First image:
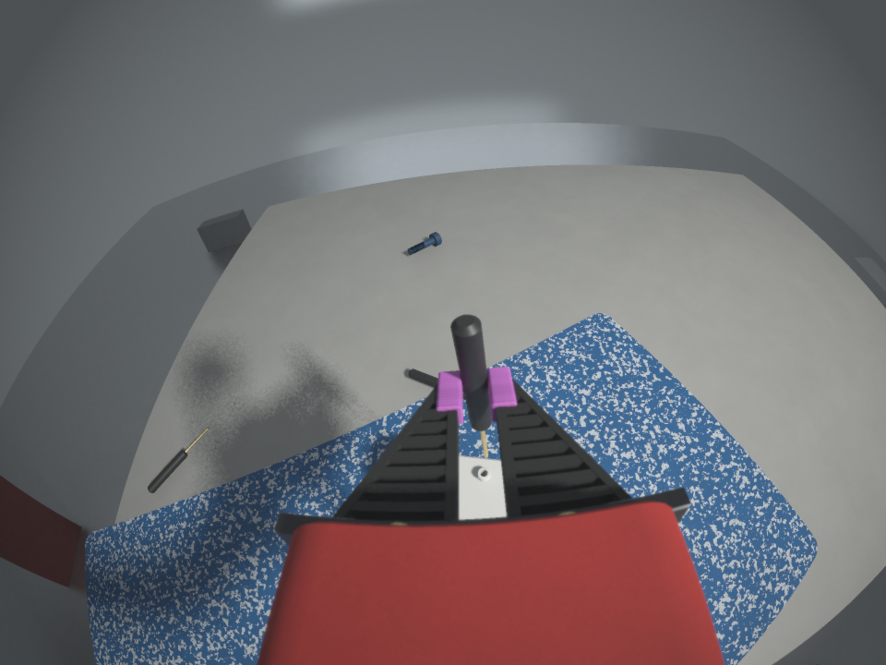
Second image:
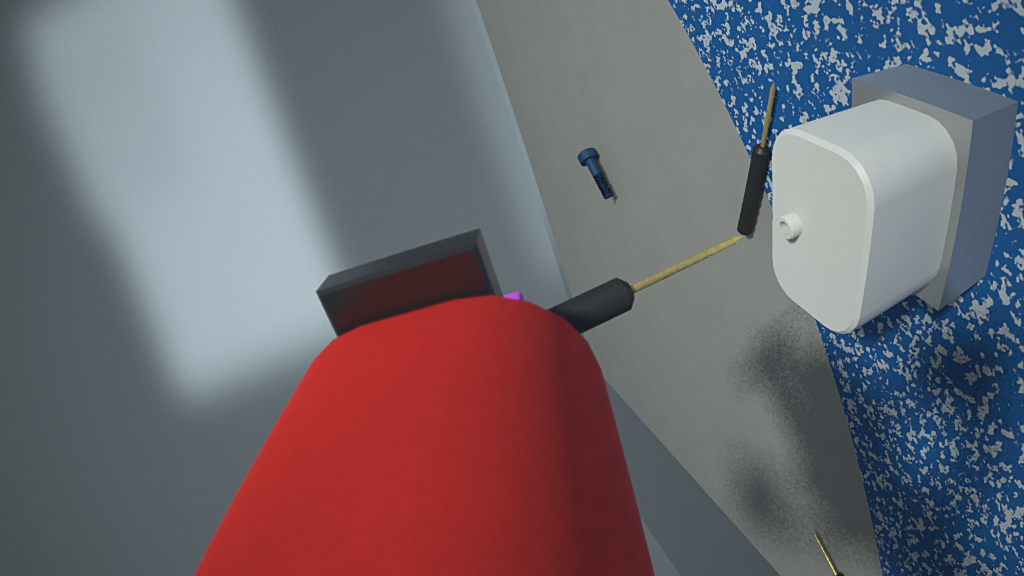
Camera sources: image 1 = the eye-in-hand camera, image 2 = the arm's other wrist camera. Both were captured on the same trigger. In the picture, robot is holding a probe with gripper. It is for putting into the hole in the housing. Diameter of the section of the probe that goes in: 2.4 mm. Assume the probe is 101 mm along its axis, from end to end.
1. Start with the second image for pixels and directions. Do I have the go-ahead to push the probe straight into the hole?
Not yet. Tilt the probe's rear end 3 degrees up in the image, pivoting on its tip. Move the probe 3 mm down in the image and 2 mm toward the camera. Then slide it straight in.
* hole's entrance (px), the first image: [483, 473]
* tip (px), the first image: [486, 458]
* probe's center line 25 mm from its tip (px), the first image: [483, 437]
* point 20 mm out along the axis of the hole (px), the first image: [483, 458]
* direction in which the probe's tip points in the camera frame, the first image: [0.16, 0.68, 0.71]
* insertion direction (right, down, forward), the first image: [0.11, 0.69, 0.72]
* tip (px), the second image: [742, 235]
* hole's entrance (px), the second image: [784, 228]
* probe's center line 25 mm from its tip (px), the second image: [670, 270]
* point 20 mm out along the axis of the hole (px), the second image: [731, 251]
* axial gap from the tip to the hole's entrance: 13 mm
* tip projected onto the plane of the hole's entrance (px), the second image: [777, 221]
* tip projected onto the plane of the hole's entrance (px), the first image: [486, 467]

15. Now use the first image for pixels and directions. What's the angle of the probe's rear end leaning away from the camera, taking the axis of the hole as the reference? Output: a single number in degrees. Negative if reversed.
0
